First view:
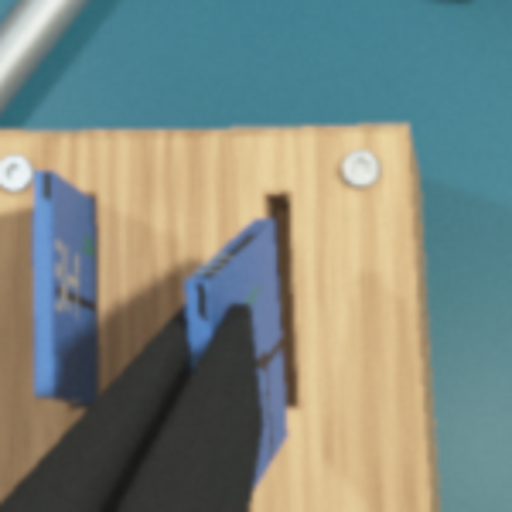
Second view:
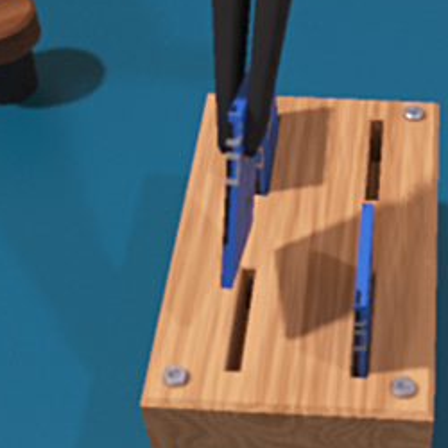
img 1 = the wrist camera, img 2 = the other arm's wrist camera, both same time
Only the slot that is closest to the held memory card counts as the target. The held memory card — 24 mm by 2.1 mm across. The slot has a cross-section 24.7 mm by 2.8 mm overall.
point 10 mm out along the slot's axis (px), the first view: [269, 290]
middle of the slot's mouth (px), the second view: [241, 316]
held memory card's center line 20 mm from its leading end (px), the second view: [243, 152]
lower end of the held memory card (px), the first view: [271, 328]
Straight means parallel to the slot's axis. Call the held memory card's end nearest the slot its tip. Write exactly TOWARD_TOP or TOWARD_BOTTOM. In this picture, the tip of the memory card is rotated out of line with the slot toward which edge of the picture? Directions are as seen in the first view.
TOWARD_TOP
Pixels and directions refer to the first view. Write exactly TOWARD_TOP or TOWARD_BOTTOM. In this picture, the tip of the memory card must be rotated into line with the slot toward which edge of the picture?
TOWARD_BOTTOM
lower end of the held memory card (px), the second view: [237, 255]
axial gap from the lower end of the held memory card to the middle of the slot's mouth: 12.2 mm
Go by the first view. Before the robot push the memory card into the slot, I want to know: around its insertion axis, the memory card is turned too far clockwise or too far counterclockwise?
Too far clockwise
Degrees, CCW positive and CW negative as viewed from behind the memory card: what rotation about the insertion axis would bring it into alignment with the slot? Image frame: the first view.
2°
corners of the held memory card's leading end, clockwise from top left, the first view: [254, 218], [274, 218], [288, 435], [268, 434]
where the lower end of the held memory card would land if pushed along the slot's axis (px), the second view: [242, 298]
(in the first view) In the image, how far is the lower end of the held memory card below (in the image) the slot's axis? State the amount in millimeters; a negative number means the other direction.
4.3
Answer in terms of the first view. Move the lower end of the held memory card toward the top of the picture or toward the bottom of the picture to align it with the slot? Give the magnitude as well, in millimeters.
4.3 mm up
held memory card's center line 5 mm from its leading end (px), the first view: [262, 339]
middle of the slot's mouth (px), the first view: [280, 299]
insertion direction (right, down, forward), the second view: [-0.01, 0.63, 0.78]
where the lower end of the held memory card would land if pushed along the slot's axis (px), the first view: [284, 336]
